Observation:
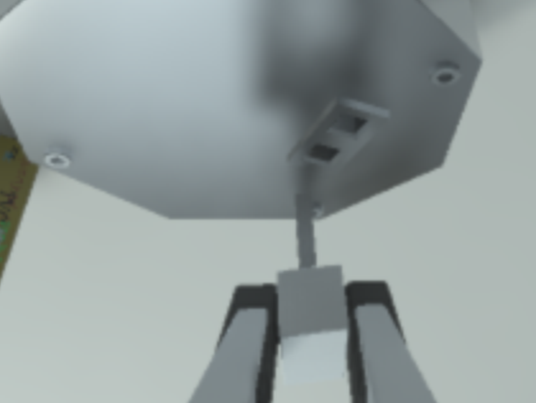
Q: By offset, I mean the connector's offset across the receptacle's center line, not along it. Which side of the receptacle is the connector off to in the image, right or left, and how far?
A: Left, 7.5 mm
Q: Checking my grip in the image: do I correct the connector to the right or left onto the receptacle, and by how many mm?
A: Right, 7.5 mm
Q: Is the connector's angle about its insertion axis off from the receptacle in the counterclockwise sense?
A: Yes.
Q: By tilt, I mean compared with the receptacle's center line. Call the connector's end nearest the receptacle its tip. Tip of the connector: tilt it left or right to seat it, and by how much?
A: Right by 5°
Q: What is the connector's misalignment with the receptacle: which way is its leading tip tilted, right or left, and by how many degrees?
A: Left, 5 degrees
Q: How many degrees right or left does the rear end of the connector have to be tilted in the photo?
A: 5° left.
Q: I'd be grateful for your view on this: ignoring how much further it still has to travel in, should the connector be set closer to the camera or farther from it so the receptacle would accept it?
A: closer
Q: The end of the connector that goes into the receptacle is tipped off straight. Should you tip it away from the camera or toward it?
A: toward
